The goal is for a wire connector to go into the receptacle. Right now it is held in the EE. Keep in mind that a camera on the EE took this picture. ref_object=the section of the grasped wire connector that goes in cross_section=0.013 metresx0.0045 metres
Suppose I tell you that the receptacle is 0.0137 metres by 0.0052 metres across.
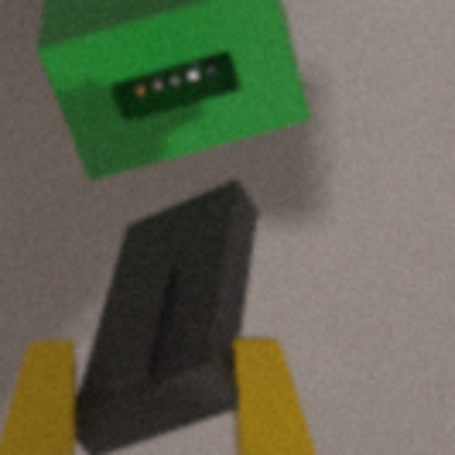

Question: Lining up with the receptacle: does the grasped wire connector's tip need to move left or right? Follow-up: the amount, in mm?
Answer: left, 0.9 mm
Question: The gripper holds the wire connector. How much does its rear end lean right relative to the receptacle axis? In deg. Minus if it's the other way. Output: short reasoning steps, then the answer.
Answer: Tip at (191, 217)
20 mm back along its center line: (162, 350)
If it were straight, that would be at (199, 345)
The difference has a component of 36.7 px left
At about 11.71 px/mm, that's 36.7 / 11.71 = 3.1 mm
Its rear end leans asin(3.1 / 20) = 9° that way, so its tip points right
Answer: -9
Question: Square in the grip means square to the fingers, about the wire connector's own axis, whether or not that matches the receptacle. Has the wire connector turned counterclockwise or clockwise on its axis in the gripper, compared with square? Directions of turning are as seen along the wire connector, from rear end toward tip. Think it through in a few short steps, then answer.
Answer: Across its tip, its midline runs from (136, 241) to (249, 193)
Square in the fingers, that would run from (126, 212) to (257, 223)
So it's rolled about 31° counterclockwise
Answer: counterclockwise
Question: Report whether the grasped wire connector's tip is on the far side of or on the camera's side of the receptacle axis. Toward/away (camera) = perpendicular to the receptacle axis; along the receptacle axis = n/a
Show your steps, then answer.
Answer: Tip at (191, 217), receptacle at (175, 87)
Gap along the axis ≈ 18.3 mm
Pushed straight in, it lands at (186, 128)
Its miss has a component of 41.6 px away from the camera
Scale that way ≈ 8.07 px/mm
Offset = 41.6 / 8.07 = 5.2 mm
Answer: far side
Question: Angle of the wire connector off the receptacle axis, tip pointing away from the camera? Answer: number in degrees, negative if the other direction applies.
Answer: -2
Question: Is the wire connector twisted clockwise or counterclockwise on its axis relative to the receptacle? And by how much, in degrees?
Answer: counterclockwise, 14°
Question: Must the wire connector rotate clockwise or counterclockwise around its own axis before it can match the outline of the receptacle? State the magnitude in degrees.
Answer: clockwise, 14°
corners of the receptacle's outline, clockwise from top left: (108, 84), (229, 48), (243, 89), (123, 123)
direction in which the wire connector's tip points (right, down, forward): [0.15, -0.52, 0.84]
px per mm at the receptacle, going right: 9.2
